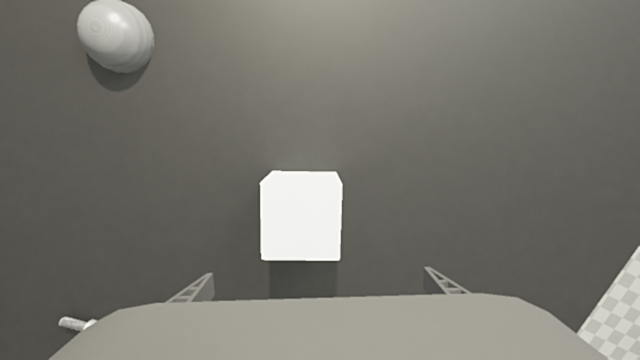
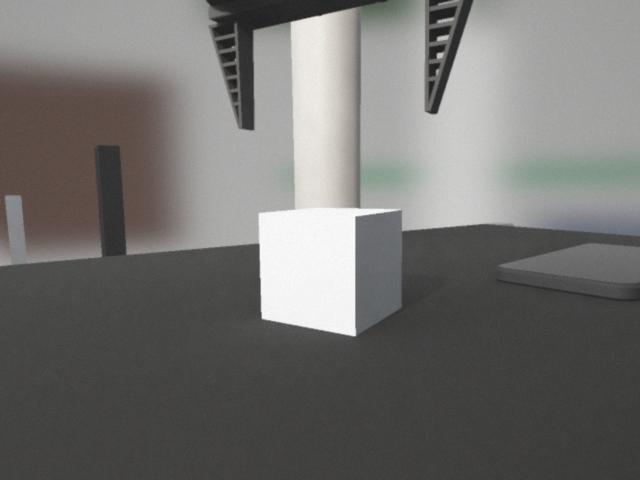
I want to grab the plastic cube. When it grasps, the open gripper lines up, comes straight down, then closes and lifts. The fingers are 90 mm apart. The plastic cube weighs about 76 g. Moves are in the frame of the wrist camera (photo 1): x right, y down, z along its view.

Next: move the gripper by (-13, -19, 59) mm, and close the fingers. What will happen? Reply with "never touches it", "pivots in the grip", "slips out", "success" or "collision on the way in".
success

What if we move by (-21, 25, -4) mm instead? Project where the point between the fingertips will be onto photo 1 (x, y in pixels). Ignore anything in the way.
(267, 345)

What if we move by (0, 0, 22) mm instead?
(319, 265)

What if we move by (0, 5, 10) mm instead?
(319, 283)

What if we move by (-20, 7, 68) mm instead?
(290, 254)
